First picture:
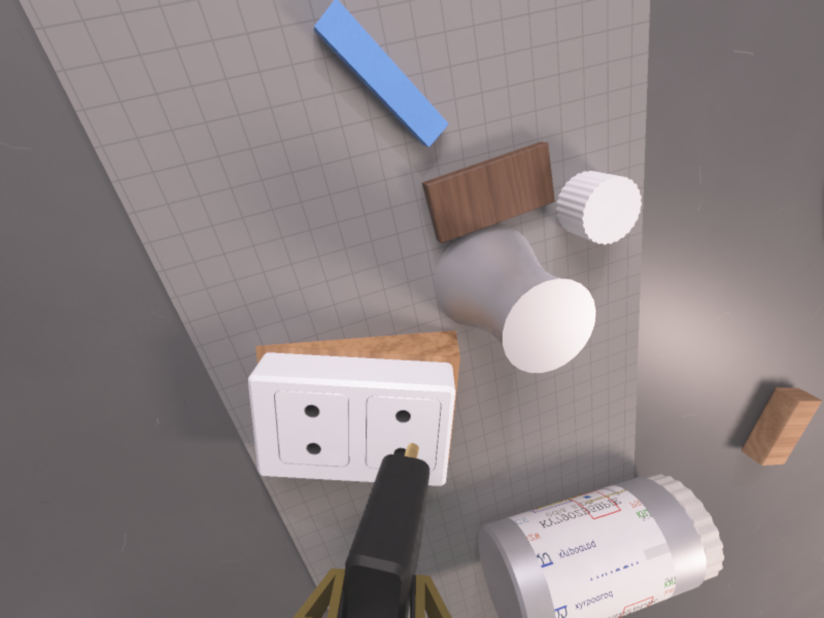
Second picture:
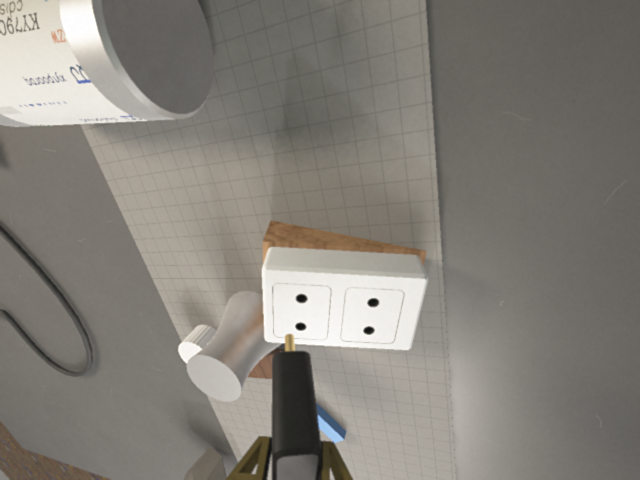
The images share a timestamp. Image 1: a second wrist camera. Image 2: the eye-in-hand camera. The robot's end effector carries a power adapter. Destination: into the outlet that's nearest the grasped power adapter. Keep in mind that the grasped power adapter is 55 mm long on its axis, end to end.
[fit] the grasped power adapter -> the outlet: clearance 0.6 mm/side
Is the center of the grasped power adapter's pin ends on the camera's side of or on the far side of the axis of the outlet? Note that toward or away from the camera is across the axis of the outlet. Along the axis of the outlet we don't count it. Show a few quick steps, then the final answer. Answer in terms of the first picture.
The first picture: tip at (411, 468), outlet at (402, 435)
The second picture: tip at (288, 350), outlet at (301, 313)
Let g be the gap along the axis, d the offset away from the first picture's camera, and s the offset to the right in the first picture
s ≈ 4.1 mm
In the first picture it looks 11.4 mm out along the axis: 0.63 g + 0.78 d - 0.01 s = 11.4
In the second picture it looks 17.6 mm out along the axis: 0.66 g - 0.75 d + 0.05 s = 17.6
Solving: g = 22.4 mm, d = -3.5 mm
Answer: camera's side
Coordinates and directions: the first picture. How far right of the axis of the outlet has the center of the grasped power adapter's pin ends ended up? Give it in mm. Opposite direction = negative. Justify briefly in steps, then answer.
Tip at (411, 468), outlet at (402, 435)
Gap along the axis ≈ 22.4 mm
Pushed straight in, it lands at (412, 429)
Its miss has a component of 10.1 px right
Scale that way ≈ 2.45 px/mm
Offset = 10.1 / 2.45 = 4.1 mm
Answer: 4.1
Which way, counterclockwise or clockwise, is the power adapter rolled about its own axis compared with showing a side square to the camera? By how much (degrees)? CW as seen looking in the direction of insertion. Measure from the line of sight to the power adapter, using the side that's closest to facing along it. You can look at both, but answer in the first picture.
7° counterclockwise
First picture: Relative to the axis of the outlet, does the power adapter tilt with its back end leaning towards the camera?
yes
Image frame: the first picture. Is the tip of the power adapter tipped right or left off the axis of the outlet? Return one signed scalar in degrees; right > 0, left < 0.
9
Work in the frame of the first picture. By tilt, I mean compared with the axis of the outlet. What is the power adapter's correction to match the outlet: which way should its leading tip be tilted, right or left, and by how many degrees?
Left, 9 degrees
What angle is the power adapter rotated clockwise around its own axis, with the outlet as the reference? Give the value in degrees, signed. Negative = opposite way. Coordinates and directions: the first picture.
2
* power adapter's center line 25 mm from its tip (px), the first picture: (396, 523)
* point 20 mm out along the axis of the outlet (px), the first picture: (399, 470)
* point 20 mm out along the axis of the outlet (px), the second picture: (297, 341)
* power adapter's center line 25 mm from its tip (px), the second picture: (291, 399)
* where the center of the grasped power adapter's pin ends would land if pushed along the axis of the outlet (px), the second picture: (293, 317)
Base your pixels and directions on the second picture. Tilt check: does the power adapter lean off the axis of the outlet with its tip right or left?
left
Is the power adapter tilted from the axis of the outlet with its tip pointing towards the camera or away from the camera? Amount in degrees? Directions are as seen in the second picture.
2° towards
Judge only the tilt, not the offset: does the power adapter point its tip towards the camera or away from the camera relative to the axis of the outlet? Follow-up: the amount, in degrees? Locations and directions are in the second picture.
2° towards
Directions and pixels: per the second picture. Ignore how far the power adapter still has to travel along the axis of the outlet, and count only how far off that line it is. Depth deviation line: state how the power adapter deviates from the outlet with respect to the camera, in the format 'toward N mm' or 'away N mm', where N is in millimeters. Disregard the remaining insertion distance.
away 3.8 mm
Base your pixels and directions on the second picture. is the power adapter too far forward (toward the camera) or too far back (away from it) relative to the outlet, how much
too far back, 3.8 mm
